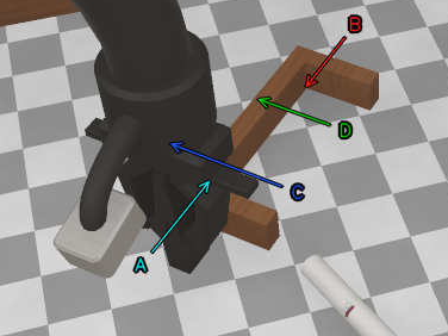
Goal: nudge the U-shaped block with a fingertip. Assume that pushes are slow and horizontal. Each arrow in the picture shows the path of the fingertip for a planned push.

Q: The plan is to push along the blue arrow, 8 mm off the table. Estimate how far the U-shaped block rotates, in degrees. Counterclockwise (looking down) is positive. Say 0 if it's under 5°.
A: -33
